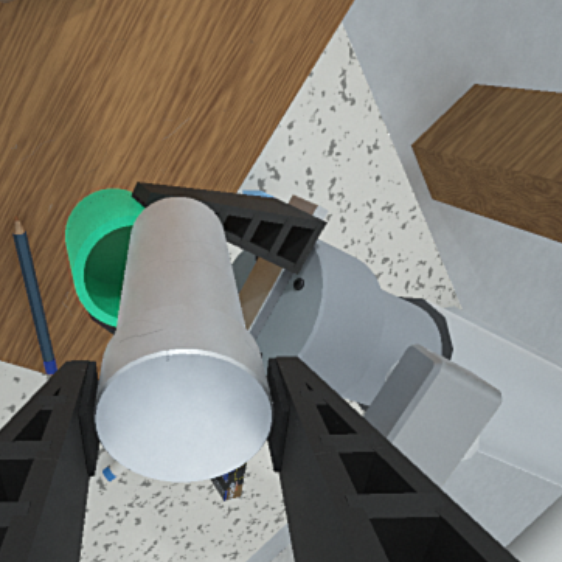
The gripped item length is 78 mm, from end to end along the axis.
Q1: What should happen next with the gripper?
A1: Tilt the gripped item's rear end 14° to the right and 9° toward the top of the picture, pivoting on its tip. Move the gripped item 13.3 mm to the left and 11.0 mm toward the bottom of the picture. Then push it straight in.

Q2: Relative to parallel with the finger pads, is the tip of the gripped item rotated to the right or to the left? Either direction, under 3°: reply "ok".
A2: ok
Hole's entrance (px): (134, 274)
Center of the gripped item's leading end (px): (177, 242)
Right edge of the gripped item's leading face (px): (224, 243)
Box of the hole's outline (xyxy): [83, 225, 181, 319]
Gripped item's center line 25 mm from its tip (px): (179, 281)
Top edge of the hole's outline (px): (132, 225)
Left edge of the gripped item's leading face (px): (130, 241)
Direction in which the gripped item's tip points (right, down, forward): [-0.02, -0.54, 0.84]
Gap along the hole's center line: 4.9 mm
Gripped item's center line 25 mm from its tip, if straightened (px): (201, 267)
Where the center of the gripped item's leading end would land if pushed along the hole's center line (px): (173, 238)
